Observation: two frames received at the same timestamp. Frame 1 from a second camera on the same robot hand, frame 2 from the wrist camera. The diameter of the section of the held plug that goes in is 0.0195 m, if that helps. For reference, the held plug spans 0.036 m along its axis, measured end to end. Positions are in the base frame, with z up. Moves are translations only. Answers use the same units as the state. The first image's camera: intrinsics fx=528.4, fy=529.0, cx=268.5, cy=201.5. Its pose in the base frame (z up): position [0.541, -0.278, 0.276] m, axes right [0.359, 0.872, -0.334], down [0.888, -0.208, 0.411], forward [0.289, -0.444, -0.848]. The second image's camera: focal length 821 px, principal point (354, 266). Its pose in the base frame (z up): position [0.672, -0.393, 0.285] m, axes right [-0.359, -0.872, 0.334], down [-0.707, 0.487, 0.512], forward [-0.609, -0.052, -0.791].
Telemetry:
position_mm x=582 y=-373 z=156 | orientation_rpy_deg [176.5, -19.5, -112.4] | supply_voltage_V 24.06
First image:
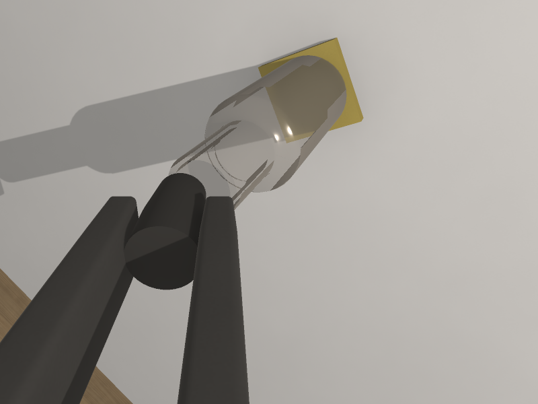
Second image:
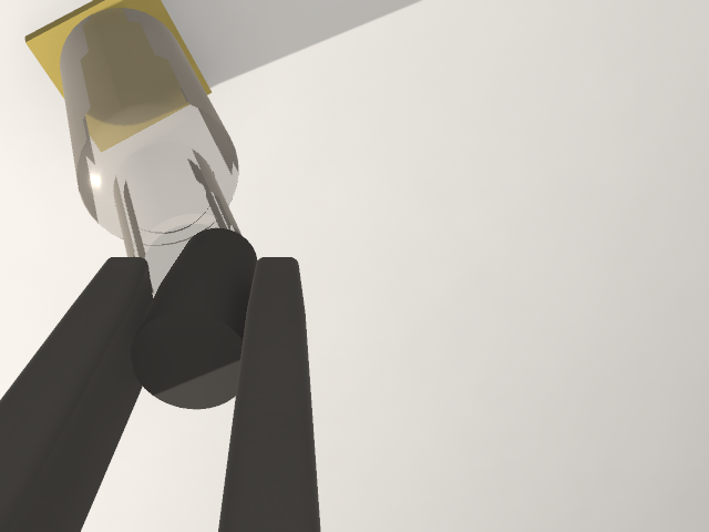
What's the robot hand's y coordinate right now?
-373
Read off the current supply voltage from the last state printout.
24.06 V
